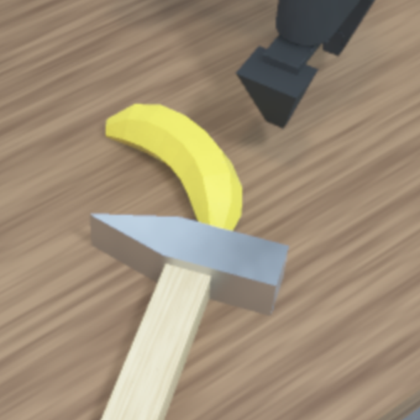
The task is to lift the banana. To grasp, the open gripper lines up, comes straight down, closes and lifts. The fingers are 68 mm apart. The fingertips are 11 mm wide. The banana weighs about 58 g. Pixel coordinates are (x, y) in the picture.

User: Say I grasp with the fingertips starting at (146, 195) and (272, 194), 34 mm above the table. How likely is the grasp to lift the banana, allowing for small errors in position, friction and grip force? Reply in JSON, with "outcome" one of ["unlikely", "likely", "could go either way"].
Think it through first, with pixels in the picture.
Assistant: Way in: clear.
Between the pads: nothing. They close 11 mm short of it.
Answer: {"outcome": "unlikely"}
